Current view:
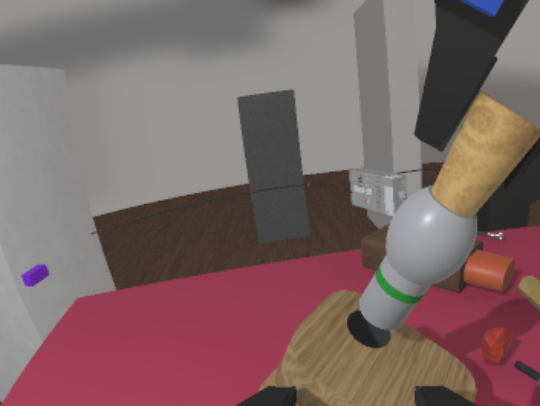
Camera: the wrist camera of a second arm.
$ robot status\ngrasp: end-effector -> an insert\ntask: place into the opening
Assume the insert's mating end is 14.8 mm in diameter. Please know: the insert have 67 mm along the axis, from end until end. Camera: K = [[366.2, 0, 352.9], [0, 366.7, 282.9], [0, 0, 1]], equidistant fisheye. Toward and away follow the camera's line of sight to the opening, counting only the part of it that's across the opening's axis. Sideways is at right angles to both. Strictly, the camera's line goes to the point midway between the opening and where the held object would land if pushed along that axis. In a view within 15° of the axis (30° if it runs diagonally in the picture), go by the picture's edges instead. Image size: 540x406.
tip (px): [380, 311]
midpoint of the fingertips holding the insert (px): [474, 167]
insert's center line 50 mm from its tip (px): [472, 171]
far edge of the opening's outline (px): [377, 315]
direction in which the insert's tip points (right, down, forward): [-0.39, 0.69, 0.60]
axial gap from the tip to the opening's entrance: 9.0 mm
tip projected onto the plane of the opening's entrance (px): [368, 330]

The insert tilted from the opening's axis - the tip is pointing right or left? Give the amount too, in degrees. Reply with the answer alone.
0.0 degrees
